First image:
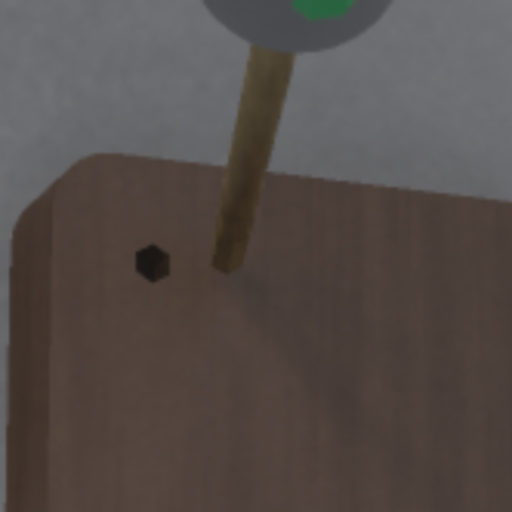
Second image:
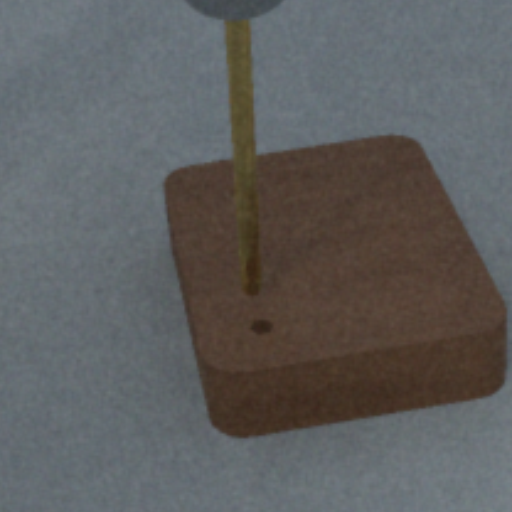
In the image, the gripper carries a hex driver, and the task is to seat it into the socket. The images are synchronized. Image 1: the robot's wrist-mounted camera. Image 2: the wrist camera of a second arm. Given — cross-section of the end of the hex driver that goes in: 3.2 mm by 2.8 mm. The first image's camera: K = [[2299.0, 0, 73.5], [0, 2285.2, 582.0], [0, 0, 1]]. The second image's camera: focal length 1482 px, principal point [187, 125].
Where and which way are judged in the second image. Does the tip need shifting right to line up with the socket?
yes
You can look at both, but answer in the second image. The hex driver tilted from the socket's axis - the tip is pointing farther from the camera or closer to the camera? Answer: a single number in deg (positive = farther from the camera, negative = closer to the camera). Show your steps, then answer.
If it were straight, the hex driver would be seen about 53° from end-on
It's seen about 34° from end-on
Its back end leans 53 - 34 = 19° closer to the camera, so its tip points farther from the camera
=> +19
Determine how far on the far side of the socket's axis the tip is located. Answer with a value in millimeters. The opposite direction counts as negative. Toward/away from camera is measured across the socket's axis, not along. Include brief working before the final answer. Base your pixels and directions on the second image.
The second image: tip at [251, 289], socket at [262, 326]
The first image: tip at [226, 258], socket at [152, 263]
Let g be the gap along the axis, d the offset away from the second image's camera, and s the offset to the right in the second image
s ≈ -1.1 mm
In the second image it looks 5.8 mm out along the axis: 0.78 g + 0.62 d = 5.8
In the first image it looks 3.5 mm across the axis (down is positive): 0.72 d + 0.69 s = 3.5
Solving: g = 2.7 mm, d = 5.9 mm
=> +5.9
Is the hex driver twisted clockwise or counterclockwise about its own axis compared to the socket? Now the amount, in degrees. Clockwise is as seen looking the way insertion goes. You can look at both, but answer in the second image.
1 deg counterclockwise
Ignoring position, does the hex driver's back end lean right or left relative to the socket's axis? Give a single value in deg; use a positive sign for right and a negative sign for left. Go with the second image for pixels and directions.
+1
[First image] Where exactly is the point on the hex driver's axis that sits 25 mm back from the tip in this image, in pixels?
[247, 166]
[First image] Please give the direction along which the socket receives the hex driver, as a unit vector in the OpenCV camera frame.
[-0.32, 0.12, 0.94]
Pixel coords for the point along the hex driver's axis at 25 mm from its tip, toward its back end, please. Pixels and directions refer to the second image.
[246, 188]
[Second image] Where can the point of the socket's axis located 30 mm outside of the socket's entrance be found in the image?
[246, 159]
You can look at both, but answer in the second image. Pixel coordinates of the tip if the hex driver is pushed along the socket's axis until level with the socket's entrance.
[252, 303]
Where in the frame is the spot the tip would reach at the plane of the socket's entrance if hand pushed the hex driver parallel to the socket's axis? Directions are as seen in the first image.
[214, 266]
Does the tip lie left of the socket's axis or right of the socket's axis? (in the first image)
right
